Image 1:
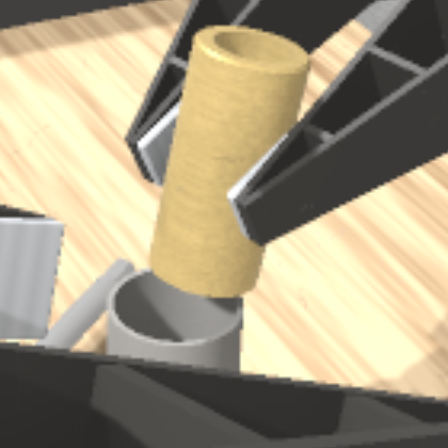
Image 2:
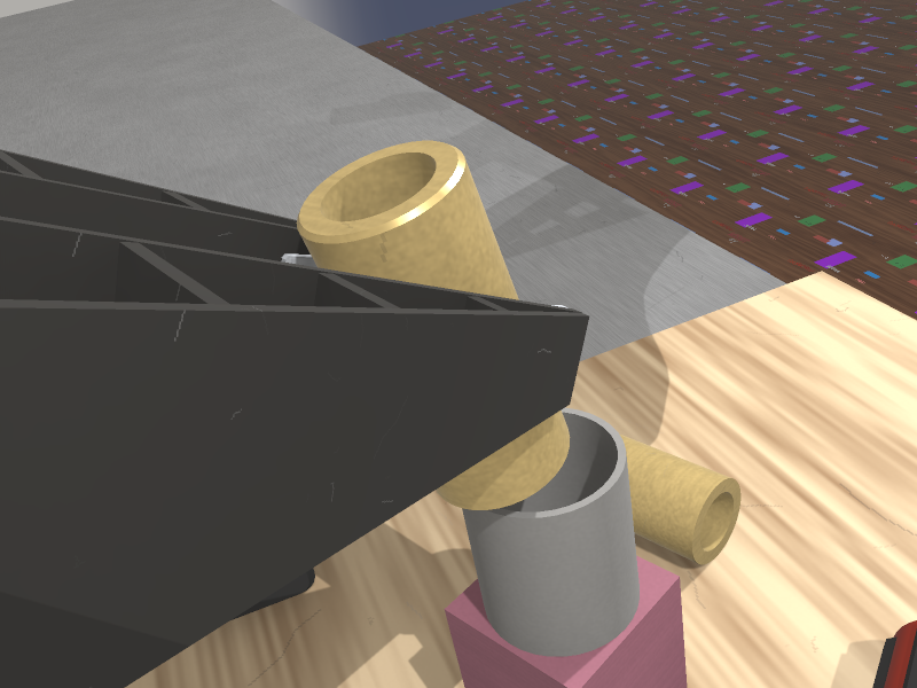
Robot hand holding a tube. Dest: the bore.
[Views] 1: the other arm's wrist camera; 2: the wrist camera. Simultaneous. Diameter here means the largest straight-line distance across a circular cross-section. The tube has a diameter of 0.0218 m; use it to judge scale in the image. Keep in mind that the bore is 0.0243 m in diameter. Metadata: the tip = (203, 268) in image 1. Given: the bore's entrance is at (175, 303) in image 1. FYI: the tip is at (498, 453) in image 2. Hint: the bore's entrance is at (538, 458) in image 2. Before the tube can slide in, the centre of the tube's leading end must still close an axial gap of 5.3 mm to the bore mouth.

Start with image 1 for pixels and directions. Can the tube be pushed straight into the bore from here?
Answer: No. Tilt the tube's upper end 9° left and 7° closer to the camera, pivoting on its tip. Move the tube 5.1 mm left and 4.8 mm closer to the camera. Then guide it straight in.
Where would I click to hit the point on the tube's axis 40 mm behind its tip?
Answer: (246, 80)
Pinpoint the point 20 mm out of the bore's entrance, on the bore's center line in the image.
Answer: (178, 217)
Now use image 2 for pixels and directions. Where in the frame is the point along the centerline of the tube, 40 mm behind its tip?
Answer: (398, 232)
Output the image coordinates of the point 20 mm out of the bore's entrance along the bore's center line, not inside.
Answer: (521, 350)
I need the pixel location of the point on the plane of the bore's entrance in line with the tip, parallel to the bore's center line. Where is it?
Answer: (504, 480)
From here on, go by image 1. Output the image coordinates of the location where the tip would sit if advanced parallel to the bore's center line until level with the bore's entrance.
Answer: (201, 290)
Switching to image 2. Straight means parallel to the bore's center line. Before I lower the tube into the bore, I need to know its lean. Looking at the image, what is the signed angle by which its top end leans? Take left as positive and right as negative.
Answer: 10°
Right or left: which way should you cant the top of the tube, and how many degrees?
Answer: Right, 10 degrees
